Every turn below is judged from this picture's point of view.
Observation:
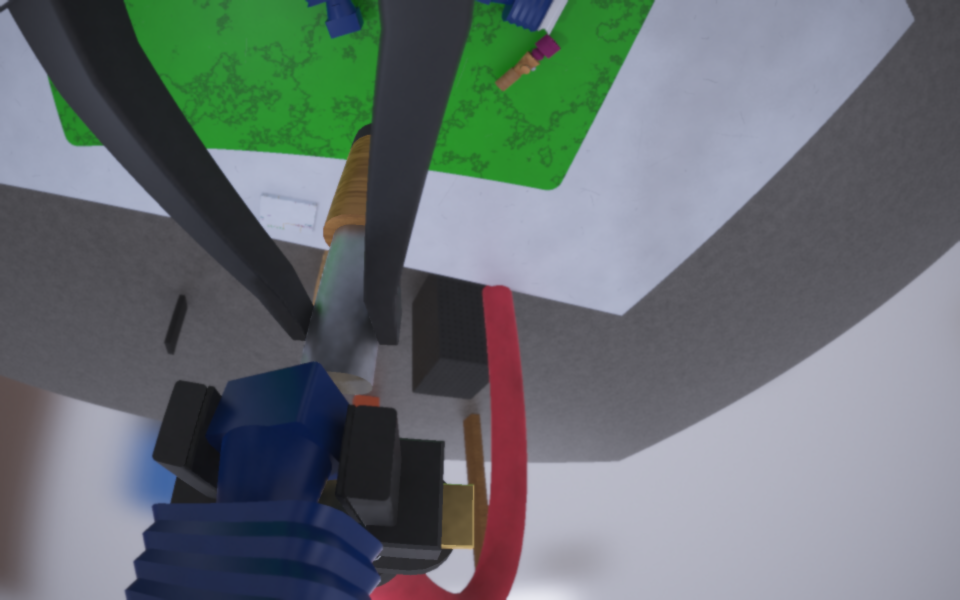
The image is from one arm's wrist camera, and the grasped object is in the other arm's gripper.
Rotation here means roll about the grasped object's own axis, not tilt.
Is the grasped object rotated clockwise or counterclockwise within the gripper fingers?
counterclockwise
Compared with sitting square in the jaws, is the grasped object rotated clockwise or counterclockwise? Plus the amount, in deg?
counterclockwise, 23 deg
